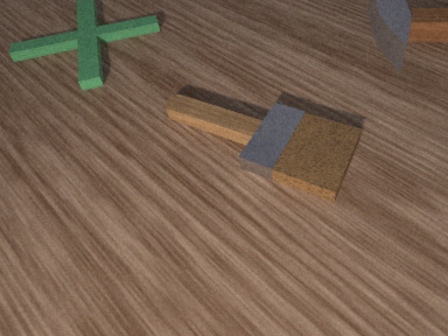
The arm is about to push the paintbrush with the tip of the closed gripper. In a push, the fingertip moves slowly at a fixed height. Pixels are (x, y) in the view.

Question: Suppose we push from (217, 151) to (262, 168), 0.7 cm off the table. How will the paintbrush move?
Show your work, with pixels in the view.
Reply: In the view, it goes mostly right.
The center of mass is at (271, 138).
The push's line passes below the center of mass.
Pushing right, below the center of mass, turns it counterclockwise.
Answer: It slides, and turns counterclockwise by about 20° (seen from above).
